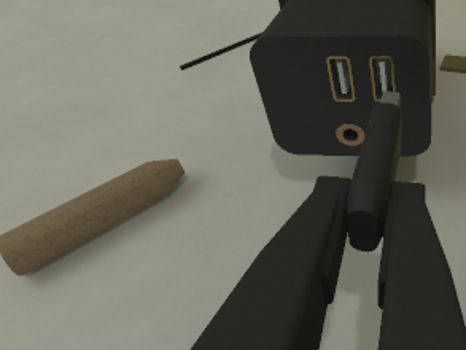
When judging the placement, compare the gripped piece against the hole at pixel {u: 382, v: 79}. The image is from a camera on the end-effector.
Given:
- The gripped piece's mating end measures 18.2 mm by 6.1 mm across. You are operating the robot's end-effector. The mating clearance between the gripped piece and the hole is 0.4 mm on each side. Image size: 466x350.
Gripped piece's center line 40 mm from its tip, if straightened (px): [377, 205]
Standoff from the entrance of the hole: 15.4 mm
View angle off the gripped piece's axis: 40 deg
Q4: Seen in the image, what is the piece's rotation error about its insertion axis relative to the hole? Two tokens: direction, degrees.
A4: clockwise 5
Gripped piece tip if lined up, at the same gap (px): [378, 104]
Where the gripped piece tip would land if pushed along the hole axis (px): [395, 87]
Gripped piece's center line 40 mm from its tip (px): [369, 205]
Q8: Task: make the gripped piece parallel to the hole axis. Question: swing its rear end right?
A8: Yes
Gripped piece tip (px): [391, 112]
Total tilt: 3 deg
